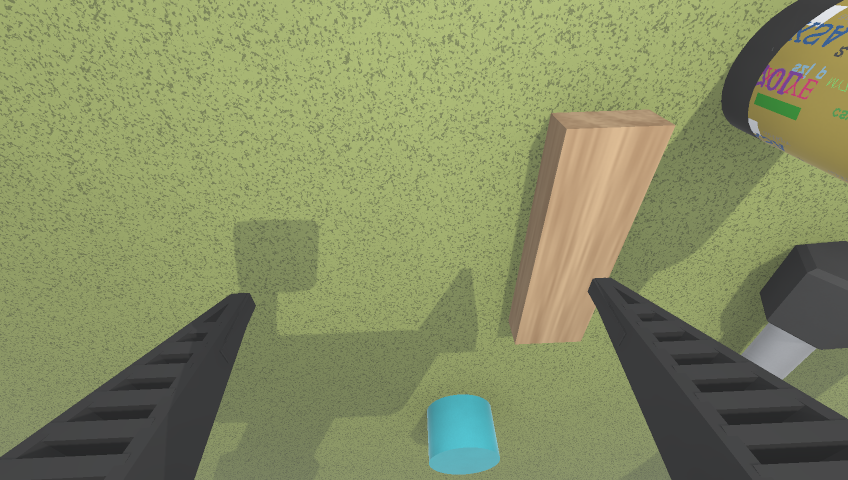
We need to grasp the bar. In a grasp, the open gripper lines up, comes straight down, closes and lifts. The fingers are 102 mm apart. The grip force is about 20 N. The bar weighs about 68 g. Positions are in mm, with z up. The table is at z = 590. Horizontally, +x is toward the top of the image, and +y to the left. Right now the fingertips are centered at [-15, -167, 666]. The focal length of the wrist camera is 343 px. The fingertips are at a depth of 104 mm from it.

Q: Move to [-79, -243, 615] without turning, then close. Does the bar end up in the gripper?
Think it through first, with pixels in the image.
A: Open fingertips: [466, 303] and [653, 295]
Their height above the table: 25 mm
Way in: clear.
Between the pads: nothing. They close 6 mm short of it.
Answer: No
